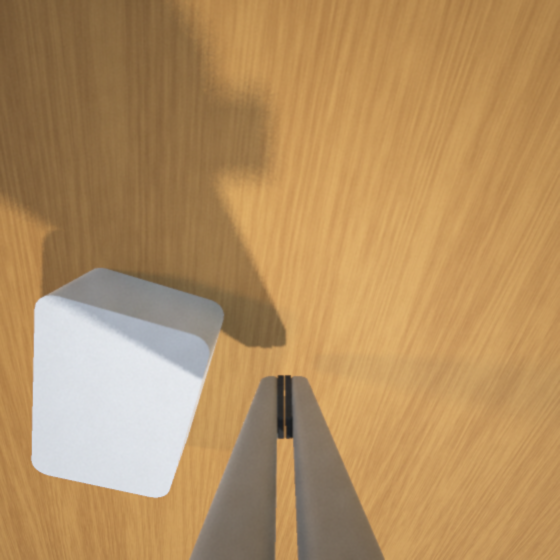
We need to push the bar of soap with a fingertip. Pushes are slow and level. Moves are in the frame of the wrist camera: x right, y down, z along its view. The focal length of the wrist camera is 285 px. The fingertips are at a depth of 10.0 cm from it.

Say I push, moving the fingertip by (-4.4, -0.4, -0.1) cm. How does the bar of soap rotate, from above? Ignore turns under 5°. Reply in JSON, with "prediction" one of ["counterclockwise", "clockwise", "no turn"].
{"prediction": "counterclockwise"}
